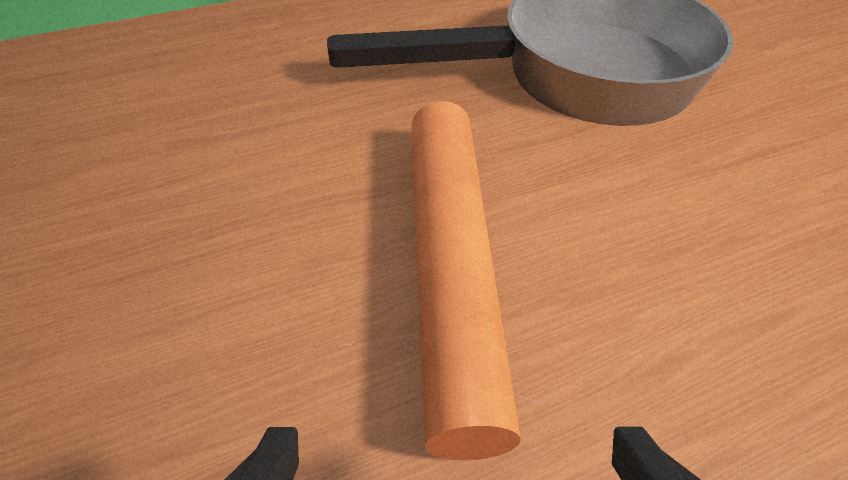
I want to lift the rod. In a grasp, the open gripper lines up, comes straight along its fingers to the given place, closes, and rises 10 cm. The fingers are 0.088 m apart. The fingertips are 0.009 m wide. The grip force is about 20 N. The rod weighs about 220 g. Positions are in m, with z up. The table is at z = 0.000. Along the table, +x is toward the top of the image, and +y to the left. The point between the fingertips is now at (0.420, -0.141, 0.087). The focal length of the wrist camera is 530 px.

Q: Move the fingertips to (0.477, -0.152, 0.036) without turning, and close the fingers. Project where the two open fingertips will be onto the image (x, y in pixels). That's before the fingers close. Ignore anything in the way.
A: (365, 354) and (573, 354)

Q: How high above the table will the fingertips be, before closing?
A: 0.036 m

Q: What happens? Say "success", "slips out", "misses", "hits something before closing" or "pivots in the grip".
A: slips out
